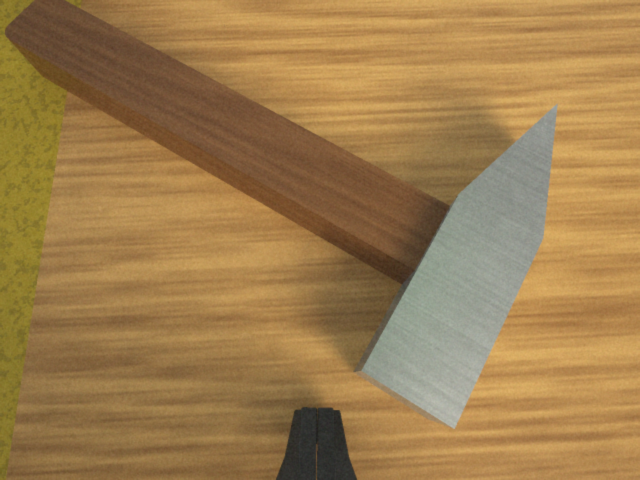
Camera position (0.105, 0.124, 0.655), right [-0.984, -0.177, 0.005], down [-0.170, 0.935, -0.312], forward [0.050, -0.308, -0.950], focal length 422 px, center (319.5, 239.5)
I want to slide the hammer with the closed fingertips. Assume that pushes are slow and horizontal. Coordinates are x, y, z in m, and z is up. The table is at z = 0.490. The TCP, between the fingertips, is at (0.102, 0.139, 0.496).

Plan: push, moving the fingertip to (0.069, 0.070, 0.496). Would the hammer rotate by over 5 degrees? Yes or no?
No

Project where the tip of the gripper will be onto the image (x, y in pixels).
(432, 255)

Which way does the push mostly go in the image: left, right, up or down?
up

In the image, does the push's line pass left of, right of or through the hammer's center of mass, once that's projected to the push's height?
Through it

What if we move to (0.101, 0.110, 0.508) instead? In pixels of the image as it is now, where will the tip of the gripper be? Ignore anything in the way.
(335, 337)

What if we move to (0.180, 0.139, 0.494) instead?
(105, 383)
